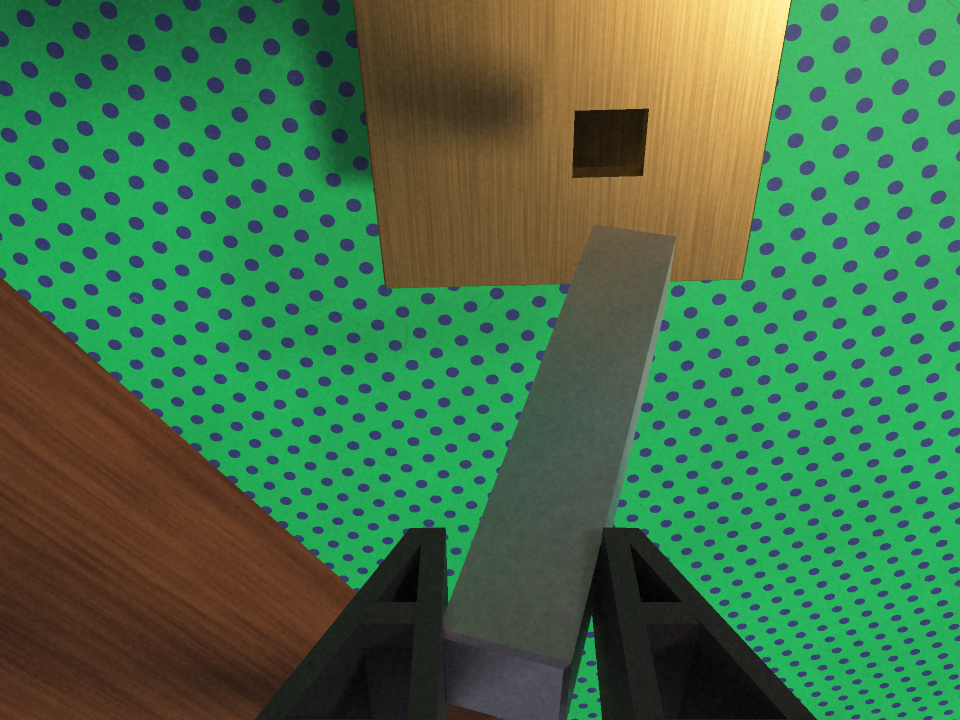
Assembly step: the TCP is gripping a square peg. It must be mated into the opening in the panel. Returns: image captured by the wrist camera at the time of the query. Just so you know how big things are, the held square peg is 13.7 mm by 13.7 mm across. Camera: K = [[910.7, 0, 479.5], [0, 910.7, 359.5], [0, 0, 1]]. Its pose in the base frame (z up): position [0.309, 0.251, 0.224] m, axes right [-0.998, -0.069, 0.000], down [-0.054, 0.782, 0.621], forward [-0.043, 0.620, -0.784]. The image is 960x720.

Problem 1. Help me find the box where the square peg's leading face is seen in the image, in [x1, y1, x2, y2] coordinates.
[592, 226, 672, 298]

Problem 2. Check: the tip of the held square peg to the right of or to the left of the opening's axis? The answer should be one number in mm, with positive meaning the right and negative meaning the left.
-1.5

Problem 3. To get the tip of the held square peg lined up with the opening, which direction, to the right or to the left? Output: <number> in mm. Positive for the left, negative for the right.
-1.5

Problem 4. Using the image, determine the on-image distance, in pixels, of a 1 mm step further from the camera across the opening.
4.3

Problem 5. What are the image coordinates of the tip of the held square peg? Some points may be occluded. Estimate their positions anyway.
(631, 263)

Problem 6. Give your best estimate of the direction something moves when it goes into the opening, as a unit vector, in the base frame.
[0.00, 0.00, -1.00]

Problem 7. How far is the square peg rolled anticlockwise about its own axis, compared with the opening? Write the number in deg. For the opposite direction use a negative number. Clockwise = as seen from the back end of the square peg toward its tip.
-2

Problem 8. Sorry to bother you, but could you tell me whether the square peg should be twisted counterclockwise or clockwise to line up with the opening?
Counterclockwise

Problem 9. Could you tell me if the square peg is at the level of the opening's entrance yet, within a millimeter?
no

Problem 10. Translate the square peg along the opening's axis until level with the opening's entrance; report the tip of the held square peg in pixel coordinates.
(601, 140)

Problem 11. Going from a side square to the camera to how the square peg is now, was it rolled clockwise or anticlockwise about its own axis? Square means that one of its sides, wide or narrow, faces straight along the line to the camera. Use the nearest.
anticlockwise

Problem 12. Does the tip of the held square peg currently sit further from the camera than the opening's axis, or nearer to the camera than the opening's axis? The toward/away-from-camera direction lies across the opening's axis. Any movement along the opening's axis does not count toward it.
nearer

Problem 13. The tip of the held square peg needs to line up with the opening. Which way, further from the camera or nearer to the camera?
further

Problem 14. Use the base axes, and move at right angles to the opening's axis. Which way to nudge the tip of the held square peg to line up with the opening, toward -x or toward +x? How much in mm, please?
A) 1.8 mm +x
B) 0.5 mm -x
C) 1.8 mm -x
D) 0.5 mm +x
C

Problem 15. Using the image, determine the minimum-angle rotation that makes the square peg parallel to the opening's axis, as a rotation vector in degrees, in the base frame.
[3, -16, 0]

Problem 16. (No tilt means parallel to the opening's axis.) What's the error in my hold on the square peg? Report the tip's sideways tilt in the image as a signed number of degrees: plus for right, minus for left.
16°

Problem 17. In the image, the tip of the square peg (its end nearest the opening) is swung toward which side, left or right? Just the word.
right

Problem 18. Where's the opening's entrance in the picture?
(609, 144)

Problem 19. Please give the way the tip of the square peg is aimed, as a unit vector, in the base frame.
[-0.28, -0.05, -0.96]

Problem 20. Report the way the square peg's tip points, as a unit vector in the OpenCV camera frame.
[0.29, -0.62, 0.73]

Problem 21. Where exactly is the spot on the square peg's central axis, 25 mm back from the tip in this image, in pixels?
(603, 352)
